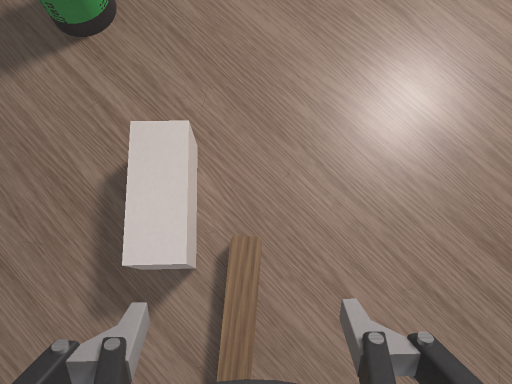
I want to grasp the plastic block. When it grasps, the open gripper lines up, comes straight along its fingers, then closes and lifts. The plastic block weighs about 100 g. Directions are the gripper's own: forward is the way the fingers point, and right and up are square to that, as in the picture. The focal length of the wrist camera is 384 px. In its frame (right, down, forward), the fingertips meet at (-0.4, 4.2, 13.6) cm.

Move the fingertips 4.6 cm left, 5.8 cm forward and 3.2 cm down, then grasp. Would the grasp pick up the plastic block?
No.

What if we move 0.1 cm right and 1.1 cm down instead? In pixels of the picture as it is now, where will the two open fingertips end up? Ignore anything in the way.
(154, 335) and (340, 331)

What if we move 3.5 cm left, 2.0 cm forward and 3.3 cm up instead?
(52, 204) and (241, 202)

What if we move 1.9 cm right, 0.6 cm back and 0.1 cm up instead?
(201, 322) and (399, 318)

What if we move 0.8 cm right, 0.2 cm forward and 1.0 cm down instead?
(174, 329) and (357, 325)

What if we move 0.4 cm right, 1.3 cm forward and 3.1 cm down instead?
(174, 347) and (336, 343)

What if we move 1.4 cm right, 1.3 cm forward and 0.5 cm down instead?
(194, 297) and (367, 294)

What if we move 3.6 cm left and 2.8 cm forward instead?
(75, 265) and (239, 263)
